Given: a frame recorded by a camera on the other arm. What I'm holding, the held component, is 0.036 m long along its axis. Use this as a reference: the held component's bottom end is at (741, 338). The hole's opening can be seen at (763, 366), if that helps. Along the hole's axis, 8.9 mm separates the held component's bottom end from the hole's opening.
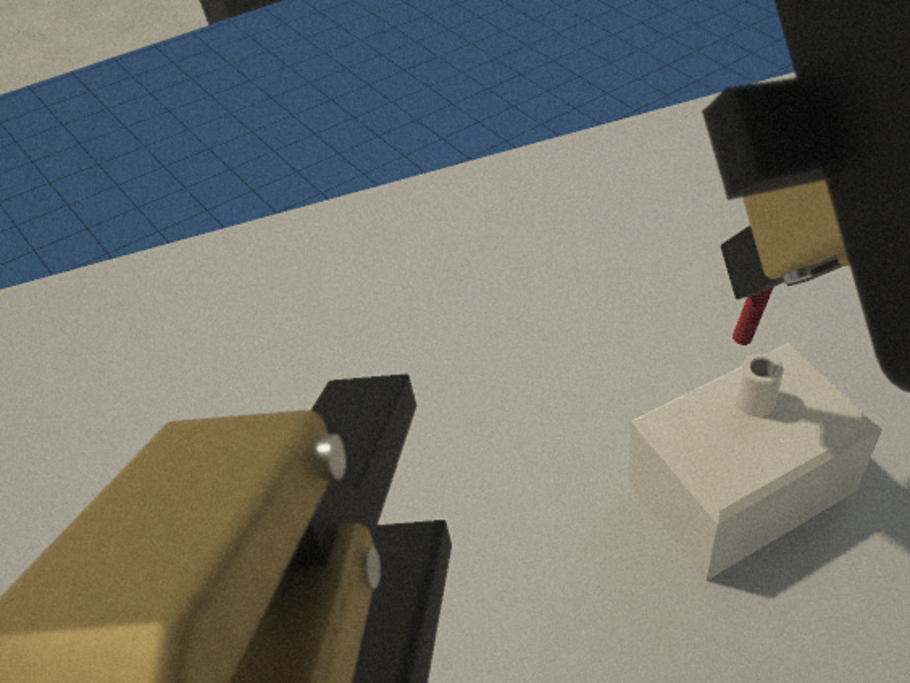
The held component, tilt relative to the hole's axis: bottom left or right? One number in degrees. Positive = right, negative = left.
-8

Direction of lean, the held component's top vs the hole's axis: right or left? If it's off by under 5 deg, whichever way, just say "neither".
Right

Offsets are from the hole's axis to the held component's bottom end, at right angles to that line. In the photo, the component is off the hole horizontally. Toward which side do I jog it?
The right side

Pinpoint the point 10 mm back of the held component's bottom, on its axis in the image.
(753, 309)

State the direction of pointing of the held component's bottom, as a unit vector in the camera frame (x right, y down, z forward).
[-0.15, 0.58, 0.80]

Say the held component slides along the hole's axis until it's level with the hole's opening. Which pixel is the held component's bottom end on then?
(737, 363)

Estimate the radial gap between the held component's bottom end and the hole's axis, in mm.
6.5
